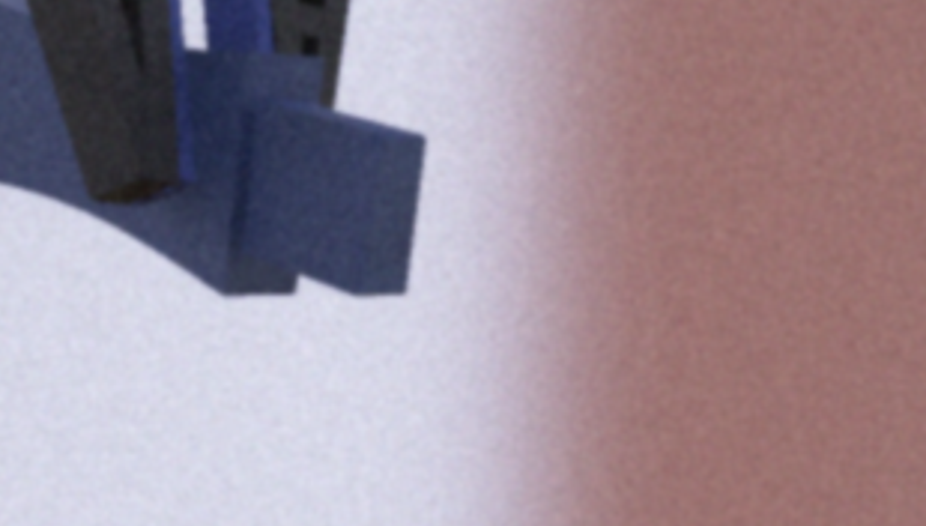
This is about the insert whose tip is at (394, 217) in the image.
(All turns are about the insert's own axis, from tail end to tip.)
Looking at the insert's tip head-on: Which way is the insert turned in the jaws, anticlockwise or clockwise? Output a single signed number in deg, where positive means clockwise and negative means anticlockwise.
-6
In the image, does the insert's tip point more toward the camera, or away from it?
Toward
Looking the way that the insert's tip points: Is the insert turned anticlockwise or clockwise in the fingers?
Clockwise
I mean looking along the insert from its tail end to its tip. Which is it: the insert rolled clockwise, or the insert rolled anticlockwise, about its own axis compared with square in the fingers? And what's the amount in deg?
6° clockwise
